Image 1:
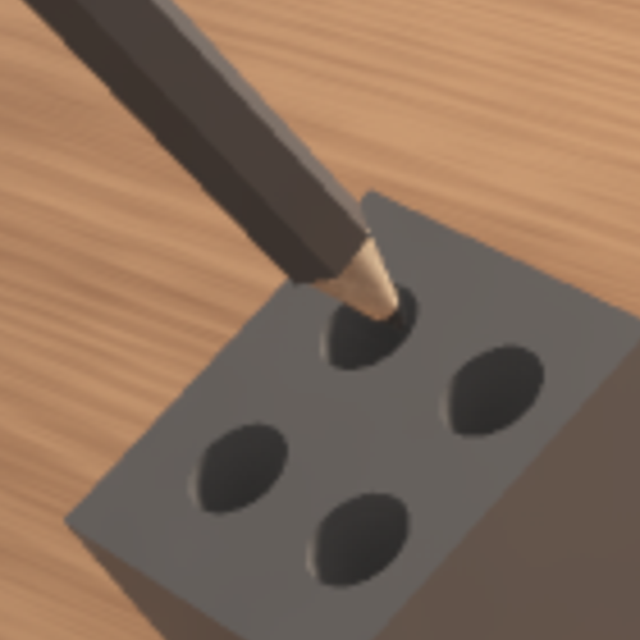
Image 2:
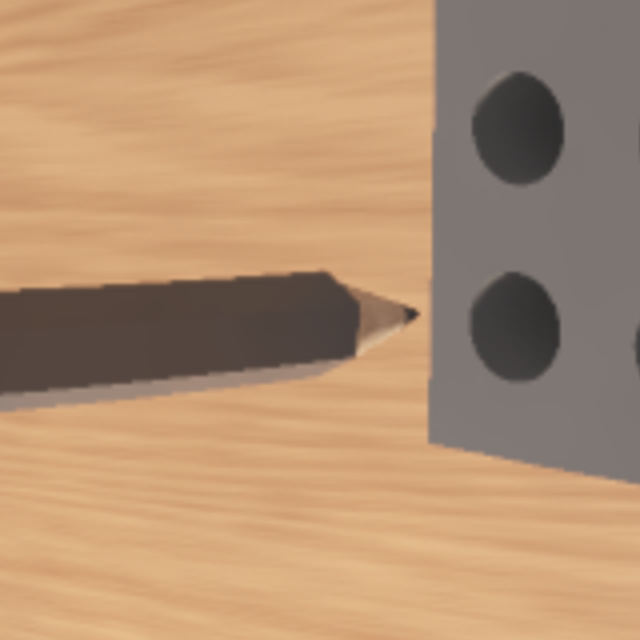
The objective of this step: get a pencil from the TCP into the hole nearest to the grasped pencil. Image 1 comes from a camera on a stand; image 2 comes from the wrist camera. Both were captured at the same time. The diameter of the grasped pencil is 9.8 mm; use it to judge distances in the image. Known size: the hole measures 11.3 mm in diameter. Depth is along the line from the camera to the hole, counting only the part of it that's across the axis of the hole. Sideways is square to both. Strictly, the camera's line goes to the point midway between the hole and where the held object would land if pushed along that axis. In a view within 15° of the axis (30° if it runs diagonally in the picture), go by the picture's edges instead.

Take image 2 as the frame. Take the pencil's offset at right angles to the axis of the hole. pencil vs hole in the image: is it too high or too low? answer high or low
high
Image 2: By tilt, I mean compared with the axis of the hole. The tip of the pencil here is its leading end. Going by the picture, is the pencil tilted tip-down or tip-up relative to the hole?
tip-down
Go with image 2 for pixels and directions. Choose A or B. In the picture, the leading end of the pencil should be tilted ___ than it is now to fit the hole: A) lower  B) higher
B
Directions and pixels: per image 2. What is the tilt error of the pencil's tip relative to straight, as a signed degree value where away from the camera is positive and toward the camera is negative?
+3.2°
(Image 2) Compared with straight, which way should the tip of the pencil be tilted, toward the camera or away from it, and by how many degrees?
Toward the camera, 3.2°
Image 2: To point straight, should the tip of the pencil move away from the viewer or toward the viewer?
toward
